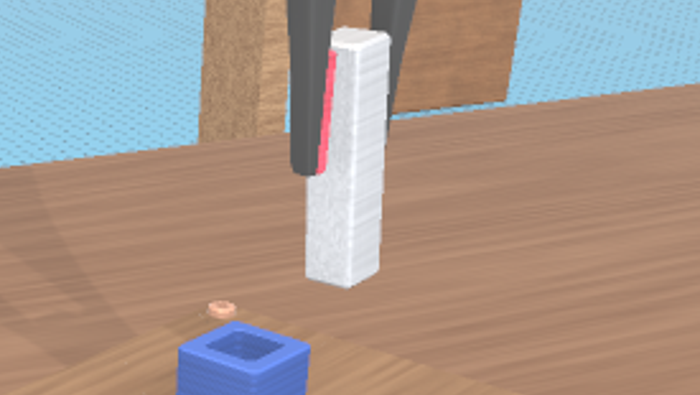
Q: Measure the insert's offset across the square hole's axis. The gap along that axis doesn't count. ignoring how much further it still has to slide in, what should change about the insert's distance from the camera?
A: make it closer
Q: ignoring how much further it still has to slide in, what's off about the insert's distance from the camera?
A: it's too far
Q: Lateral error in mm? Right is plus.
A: 15.9 mm
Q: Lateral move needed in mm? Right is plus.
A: -15.9 mm
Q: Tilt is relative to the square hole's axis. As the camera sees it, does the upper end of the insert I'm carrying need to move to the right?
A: Yes
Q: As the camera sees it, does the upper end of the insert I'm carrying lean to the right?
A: No
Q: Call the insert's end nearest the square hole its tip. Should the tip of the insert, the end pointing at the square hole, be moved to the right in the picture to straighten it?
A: No
